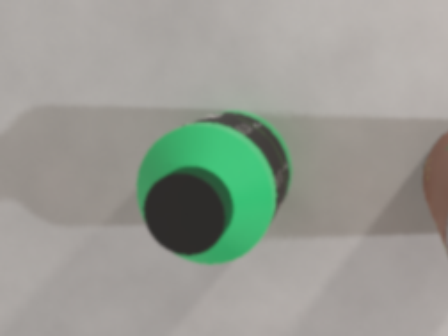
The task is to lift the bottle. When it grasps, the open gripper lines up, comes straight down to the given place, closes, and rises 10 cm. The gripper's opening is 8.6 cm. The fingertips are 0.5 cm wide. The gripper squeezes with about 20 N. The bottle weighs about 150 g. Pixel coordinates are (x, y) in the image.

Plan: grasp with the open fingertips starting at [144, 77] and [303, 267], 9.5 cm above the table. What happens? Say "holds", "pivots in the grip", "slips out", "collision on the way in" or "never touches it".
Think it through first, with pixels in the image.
Way in: clear.
The fingers overlap it by 2.7 cm from their tips.
They meet a corner or a slope.
That's too steep for friction to hold.
Answer: slips out
